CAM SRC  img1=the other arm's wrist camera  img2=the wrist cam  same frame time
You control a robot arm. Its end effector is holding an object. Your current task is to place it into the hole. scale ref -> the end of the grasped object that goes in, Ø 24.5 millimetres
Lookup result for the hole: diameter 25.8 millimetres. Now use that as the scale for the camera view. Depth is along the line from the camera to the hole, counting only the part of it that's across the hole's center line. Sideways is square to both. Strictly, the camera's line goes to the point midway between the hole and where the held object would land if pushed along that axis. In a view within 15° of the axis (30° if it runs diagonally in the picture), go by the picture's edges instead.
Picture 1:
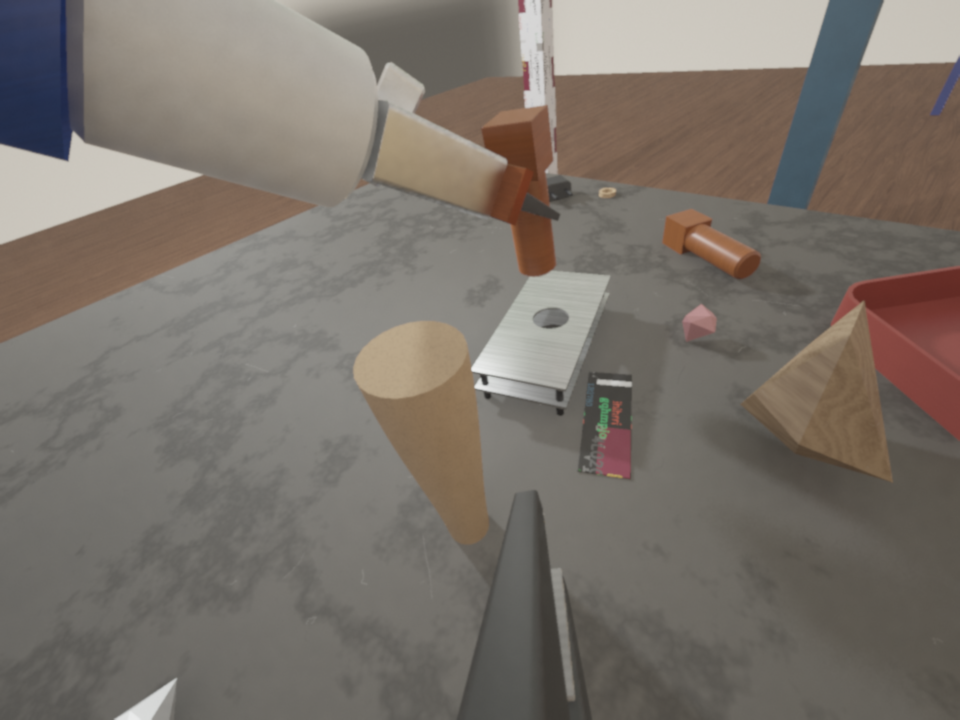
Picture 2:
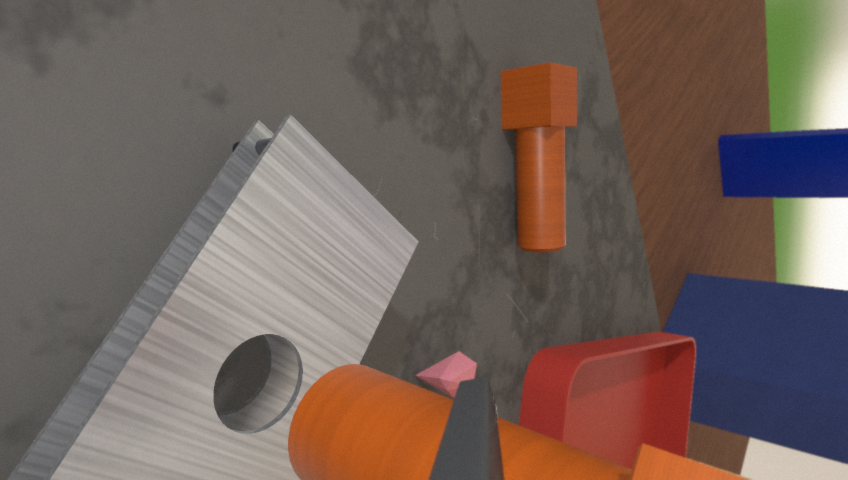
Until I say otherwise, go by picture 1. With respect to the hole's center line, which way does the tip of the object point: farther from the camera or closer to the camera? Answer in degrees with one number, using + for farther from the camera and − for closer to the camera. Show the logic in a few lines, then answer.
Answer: Tip at (537, 268)
50 mm back along its center line: (526, 193)
If it were straight, that would be at (532, 192)
The difference has a component of 0.4 px closer to the camera
At about 0.64 px/mm, that's 0.4 / 0.64 = 0.6 mm
Its rear end leans asin(0.6 / 50) = 1° that way, so its tip points farther from the camera
=> 1
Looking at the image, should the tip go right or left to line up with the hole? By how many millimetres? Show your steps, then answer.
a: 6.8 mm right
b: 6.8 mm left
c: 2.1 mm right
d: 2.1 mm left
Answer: Tip at (537, 268), hole at (550, 317)
Gap along the axis ≈ 39.2 mm
Pushed straight in, it lands at (541, 316)
Its miss has a component of 9.6 px left
Scale that way ≈ 1.42 px/mm
Offset = 9.6 / 1.42 = 6.8 mm
=> a
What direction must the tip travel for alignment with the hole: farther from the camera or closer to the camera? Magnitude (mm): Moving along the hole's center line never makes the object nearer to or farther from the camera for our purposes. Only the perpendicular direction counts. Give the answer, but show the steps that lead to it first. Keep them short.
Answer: Picture 1: tip at (537, 268), hole at (550, 317)
Picture 2: tip at (337, 422), hole at (261, 383)
Let g be the gap along the axis, d the offset away from picture 1's camera, and s the offset to the right in picture 1
s ≈ -6.8 mm
In picture 1 it looks 32.6 mm out along the axis: 0.81 g + 0.59 d + 0.01 s = 32.6
In picture 2 it looks 0.5 mm across the axis (down is positive): -0.94 d - 0.33 s = 0.5
Solving: g = 39.0 mm, d = 1.9 mm
=> 1.9 mm closer
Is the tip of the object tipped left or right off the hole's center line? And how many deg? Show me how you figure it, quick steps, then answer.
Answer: Tip at (537, 268)
50 mm back along its center line: (526, 193)
If it were straight, that would be at (532, 192)
The difference has a component of 6.2 px left
At about 1.75 px/mm, that's 6.2 / 1.75 = 3.5 mm
Its rear end leans asin(3.5 / 50) = 4° that way, so its tip points right
=> 4° right
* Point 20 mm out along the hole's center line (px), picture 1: (549, 294)
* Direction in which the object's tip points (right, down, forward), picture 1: [0.22, 0.73, 0.65]
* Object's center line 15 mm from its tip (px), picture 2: (385, 448)
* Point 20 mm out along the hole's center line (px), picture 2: (306, 404)
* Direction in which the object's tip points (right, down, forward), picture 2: [-0.69, -0.06, 0.72]
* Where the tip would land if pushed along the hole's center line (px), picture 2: (239, 375)
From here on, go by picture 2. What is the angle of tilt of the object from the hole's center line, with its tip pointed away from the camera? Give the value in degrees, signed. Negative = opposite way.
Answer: 4
